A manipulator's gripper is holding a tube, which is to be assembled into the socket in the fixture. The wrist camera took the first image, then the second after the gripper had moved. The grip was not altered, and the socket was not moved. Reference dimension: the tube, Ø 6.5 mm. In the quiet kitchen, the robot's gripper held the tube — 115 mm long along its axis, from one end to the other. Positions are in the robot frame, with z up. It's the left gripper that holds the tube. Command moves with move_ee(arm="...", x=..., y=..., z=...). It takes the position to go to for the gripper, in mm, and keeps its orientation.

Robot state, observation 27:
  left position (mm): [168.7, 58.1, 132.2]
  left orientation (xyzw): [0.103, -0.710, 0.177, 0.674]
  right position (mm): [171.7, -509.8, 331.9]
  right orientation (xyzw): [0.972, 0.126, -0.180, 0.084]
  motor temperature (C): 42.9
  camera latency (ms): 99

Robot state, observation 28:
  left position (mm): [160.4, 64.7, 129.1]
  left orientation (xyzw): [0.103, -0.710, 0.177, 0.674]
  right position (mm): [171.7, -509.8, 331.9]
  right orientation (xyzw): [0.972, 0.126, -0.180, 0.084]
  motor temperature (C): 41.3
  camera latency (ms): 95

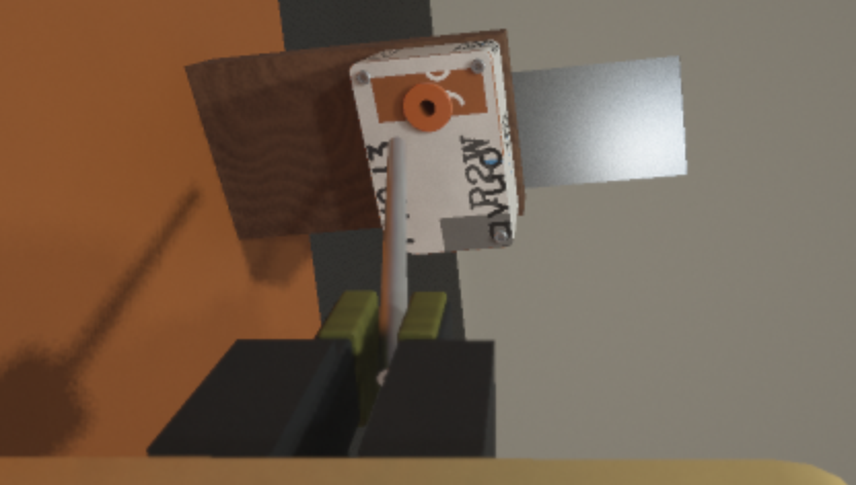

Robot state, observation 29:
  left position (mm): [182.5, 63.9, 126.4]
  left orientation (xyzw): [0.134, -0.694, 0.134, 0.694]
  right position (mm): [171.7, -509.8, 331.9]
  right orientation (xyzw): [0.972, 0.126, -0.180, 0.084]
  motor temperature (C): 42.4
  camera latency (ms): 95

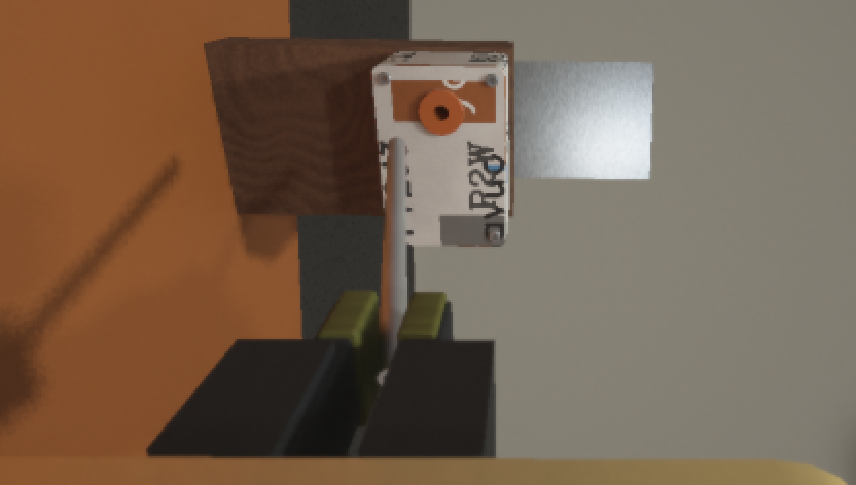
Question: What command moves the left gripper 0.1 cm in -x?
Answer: move_ee(arm="left", x=181.5, y=63.9, z=126.4)
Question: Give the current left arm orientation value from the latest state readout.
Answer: [0.134, -0.694, 0.134, 0.694]
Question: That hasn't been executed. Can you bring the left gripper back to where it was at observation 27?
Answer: move_ee(arm="left", x=168.7, y=58.1, z=132.2)
